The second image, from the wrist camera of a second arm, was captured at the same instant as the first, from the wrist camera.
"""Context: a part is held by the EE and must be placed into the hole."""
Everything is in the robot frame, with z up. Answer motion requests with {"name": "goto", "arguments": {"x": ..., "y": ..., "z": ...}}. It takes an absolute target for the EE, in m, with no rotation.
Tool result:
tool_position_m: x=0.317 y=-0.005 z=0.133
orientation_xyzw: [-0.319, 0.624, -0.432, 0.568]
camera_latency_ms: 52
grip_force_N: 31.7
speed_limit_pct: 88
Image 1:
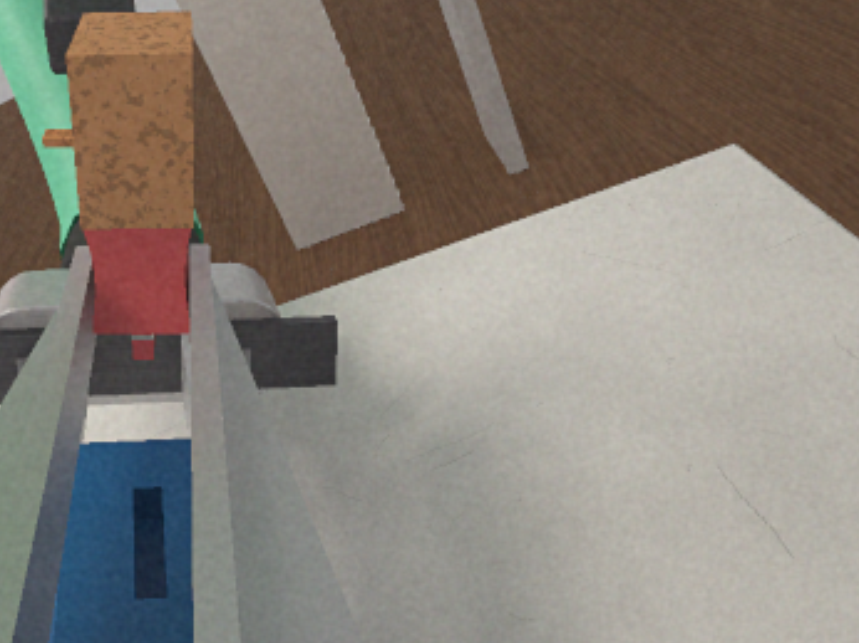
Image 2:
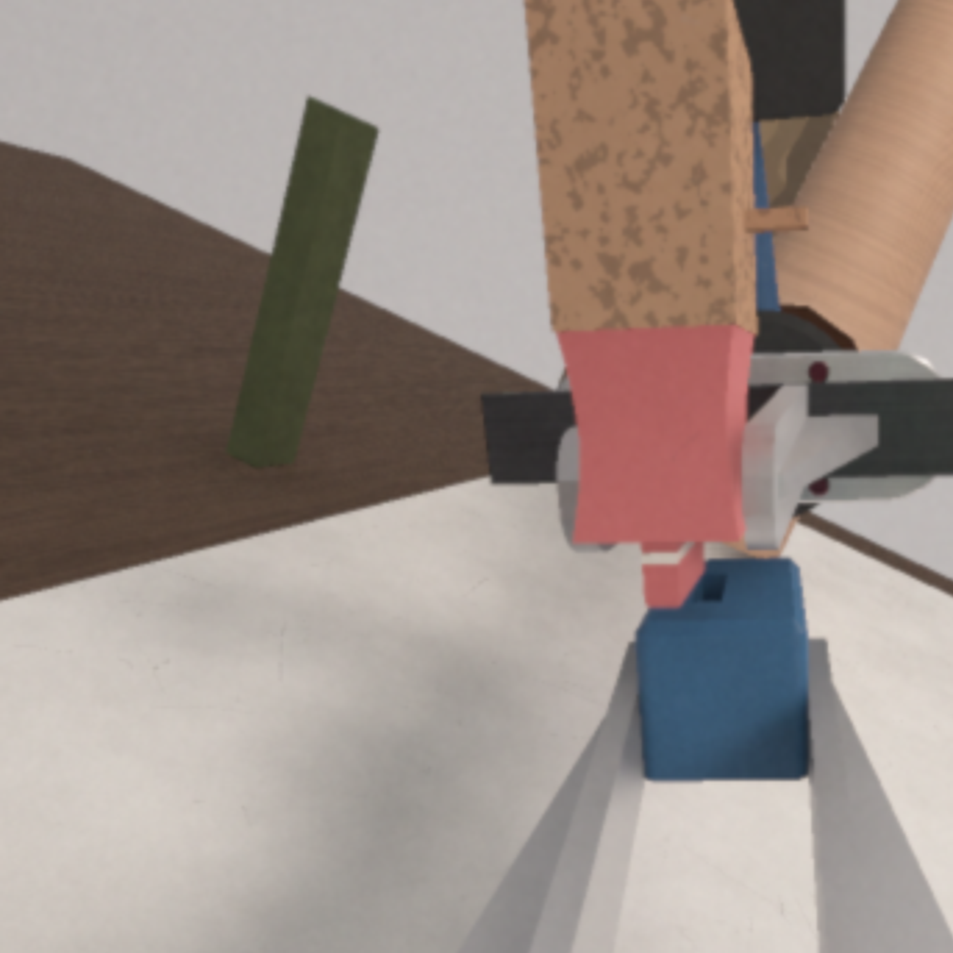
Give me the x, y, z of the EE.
x=0.317 y=-0.005 z=0.133
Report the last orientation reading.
[-0.319, 0.624, -0.432, 0.568]
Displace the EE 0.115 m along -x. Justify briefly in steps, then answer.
Now at x=0.317 y=-0.005 z=0.133
Move by x=-0.115 y=0.000 z=0.000
x: 0.317 - 0.115 = 0.202
y: -0.005 + 0.000 = -0.005
z: 0.133 + 0.000 = 0.133
=> {"name": "goto", "arguments": {"x": 0.202, "y": -0.005, "z": 0.133}}
